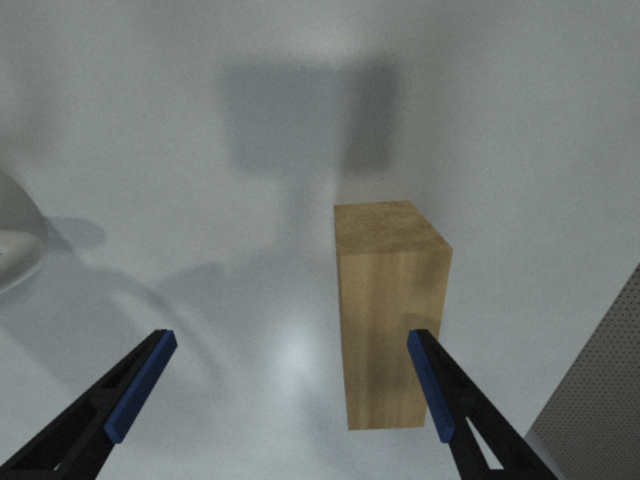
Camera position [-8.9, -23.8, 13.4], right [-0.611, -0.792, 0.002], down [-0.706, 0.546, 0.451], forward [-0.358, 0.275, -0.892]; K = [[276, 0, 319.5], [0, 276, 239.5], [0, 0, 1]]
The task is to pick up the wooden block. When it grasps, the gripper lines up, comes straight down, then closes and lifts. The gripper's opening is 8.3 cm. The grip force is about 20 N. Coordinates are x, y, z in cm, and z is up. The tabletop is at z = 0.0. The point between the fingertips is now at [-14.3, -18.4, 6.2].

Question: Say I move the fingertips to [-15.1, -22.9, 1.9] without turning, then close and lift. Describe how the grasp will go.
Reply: It's held firmly, and lifts cleanly.

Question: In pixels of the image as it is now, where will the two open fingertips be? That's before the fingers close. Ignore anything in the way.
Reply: [296, 233] and [475, 233]

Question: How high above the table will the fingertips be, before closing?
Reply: 1.9 cm

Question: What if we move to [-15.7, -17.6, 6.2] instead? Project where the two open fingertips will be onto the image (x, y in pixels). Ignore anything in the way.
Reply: [192, 366] and [408, 365]

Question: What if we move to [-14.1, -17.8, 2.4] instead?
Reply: [201, 279] and [373, 279]

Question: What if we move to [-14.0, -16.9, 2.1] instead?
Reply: [190, 284] and [355, 284]

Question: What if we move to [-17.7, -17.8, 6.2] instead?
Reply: [232, 390] and [436, 390]

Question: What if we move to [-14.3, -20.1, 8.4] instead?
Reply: [179, 370] and [486, 370]

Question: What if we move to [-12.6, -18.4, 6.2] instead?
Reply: [135, 307] and [381, 307]

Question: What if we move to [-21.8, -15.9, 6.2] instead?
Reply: [268, 450] and [440, 450]
